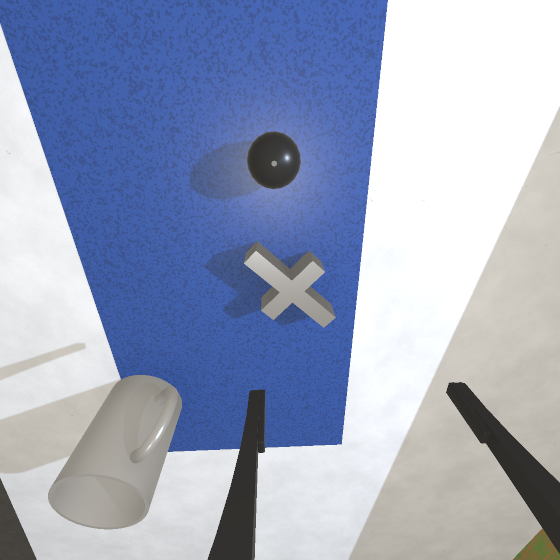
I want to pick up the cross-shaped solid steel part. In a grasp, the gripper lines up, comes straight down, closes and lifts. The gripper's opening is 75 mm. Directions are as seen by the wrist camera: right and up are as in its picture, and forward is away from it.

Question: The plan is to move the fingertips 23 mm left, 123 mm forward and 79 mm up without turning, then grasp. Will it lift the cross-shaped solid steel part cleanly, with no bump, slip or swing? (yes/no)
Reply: no

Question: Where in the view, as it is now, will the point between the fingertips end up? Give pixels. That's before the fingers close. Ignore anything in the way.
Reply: (290, 239)

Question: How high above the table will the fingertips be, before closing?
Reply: 6 mm
